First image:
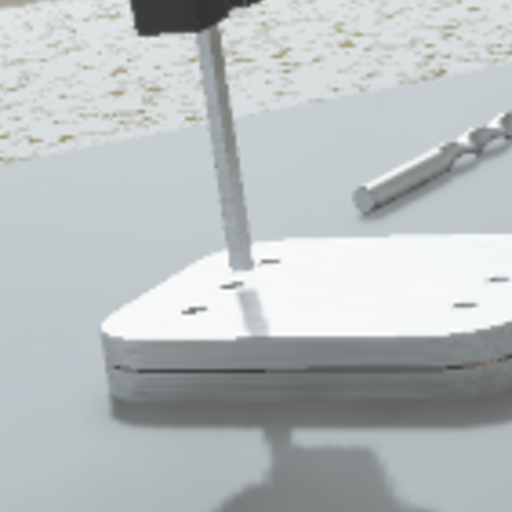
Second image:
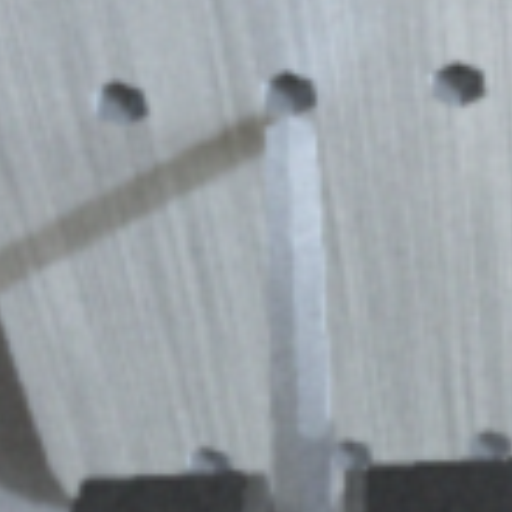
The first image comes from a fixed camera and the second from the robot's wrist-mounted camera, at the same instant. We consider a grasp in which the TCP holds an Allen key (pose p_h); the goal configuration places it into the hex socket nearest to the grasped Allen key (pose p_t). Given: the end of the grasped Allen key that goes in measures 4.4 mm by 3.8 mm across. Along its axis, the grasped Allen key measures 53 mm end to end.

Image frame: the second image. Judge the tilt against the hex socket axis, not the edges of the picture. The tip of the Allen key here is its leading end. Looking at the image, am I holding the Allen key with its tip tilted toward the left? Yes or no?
Yes

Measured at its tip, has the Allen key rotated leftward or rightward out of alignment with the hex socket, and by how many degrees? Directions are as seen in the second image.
Leftward, 4°

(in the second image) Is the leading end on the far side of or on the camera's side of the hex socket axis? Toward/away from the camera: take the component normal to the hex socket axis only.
far side

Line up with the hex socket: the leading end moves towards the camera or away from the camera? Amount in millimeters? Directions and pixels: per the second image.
towards, 2.2 mm

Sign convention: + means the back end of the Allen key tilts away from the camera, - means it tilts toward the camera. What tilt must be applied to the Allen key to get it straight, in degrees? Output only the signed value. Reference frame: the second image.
+3

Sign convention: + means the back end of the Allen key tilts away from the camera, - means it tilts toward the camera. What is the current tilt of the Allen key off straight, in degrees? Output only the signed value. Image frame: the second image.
-3
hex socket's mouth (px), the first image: (232, 285)
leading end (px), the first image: (242, 271)
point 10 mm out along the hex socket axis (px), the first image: (223, 224)
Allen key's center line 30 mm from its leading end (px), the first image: (214, 81)
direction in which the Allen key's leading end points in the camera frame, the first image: [0.16, 0.98, 0.16]
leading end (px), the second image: (290, 134)
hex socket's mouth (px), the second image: (289, 94)
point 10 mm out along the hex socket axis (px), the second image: (282, 178)
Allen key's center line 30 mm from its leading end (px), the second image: (301, 406)
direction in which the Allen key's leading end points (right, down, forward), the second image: [-0.14, -0.63, 0.76]
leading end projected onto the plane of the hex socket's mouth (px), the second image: (292, 116)
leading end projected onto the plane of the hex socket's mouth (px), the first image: (244, 285)

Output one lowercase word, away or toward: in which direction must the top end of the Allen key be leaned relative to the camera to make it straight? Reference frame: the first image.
toward
